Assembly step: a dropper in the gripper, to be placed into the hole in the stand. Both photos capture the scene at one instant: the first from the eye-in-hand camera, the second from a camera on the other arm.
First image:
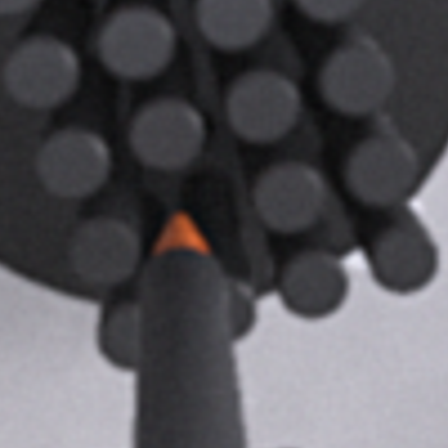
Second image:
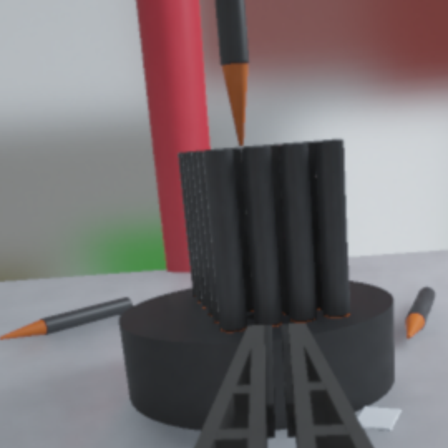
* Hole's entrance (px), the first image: (185, 127)
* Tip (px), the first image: (179, 220)
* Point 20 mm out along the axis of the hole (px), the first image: (187, 147)
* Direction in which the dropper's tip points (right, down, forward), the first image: [0.02, -0.49, 0.87]
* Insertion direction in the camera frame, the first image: [0.02, -0.49, 0.87]
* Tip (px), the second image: (241, 145)
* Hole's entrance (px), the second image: (260, 316)
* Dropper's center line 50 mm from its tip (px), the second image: (231, 25)
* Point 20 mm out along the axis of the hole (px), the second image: (256, 275)
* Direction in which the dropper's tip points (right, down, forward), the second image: [0.08, 0.95, 0.31]
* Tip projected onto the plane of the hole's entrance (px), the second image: (254, 315)
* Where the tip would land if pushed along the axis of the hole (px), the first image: (174, 122)

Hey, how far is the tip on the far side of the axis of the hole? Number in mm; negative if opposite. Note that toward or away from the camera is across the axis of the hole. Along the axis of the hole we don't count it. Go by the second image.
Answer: 2

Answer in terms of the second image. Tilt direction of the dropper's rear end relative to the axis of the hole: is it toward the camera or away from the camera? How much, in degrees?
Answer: 0°
